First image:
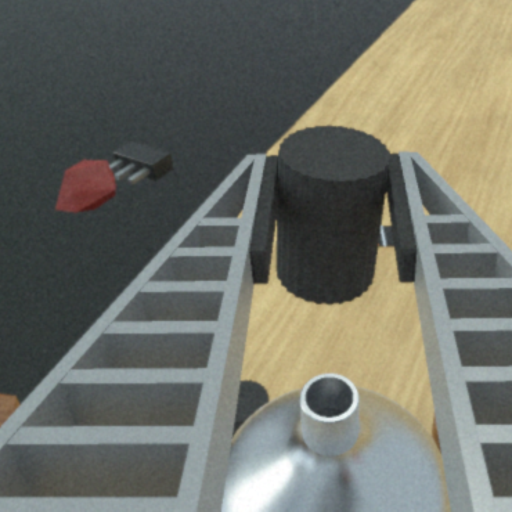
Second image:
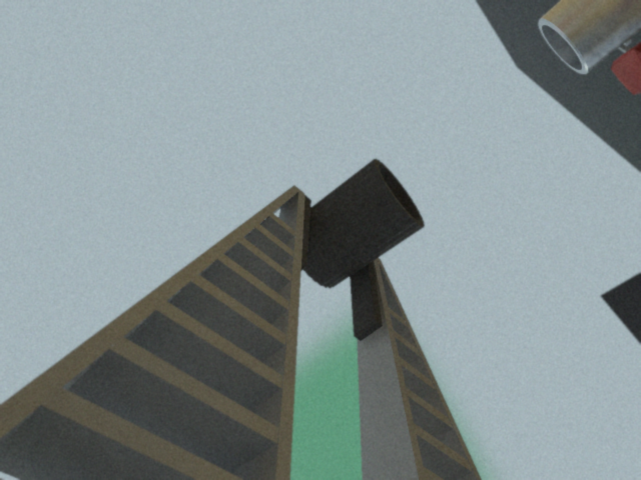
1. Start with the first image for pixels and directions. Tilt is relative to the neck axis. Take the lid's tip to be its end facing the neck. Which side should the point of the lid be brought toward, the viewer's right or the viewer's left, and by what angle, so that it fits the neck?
The viewer's right, 5°

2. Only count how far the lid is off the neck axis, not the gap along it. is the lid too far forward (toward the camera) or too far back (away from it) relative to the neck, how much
too far forward, 3 mm

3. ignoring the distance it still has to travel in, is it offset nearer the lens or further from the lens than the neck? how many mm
nearer the lens, 3 mm

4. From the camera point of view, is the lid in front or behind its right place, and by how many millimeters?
In front, 3 mm
